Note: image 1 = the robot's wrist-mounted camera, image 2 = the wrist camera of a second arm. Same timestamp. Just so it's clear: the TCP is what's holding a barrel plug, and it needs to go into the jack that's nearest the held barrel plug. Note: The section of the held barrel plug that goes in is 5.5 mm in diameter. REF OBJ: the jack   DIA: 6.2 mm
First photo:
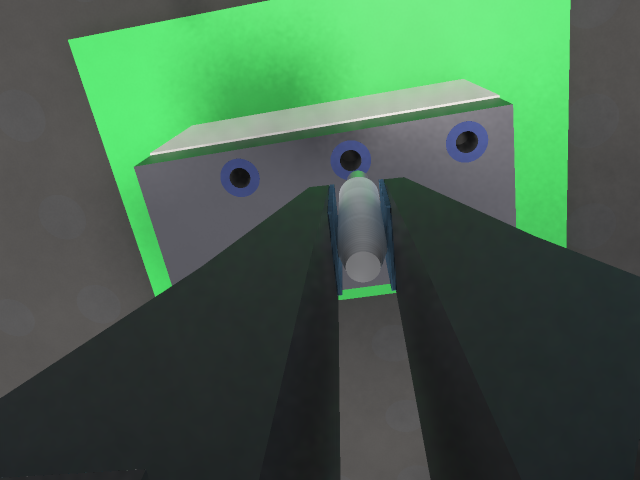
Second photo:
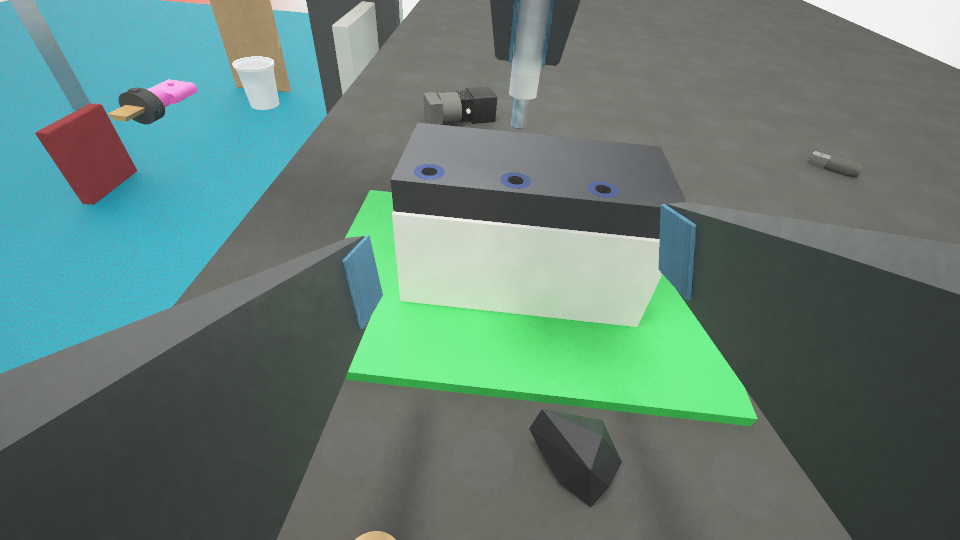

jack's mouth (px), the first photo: (350, 160)
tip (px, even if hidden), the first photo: (357, 180)
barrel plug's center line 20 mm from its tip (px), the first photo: (359, 210)
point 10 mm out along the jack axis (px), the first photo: (351, 169)
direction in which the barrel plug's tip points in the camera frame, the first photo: [0.05, -0.43, 0.90]
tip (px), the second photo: (518, 127)
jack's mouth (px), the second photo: (515, 180)
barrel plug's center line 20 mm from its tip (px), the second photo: (526, 65)
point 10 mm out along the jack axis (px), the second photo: (518, 156)
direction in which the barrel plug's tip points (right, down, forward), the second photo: [-0.07, 0.76, 0.65]
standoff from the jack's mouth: 21 mm
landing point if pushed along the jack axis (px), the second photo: (511, 179)
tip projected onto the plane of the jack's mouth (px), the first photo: (356, 159)
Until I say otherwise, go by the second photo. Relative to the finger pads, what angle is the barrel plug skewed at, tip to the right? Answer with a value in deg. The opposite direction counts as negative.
-1
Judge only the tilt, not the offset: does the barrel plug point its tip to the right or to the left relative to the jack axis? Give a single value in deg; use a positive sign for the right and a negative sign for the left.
-1
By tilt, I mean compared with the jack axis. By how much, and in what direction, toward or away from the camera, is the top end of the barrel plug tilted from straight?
2° away from the camera
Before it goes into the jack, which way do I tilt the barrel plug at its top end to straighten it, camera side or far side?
Camera side
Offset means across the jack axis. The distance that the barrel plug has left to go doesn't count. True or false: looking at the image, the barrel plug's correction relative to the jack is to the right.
True
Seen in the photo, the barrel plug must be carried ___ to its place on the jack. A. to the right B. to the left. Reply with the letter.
A
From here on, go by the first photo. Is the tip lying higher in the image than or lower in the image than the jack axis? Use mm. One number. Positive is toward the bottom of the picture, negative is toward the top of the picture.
0
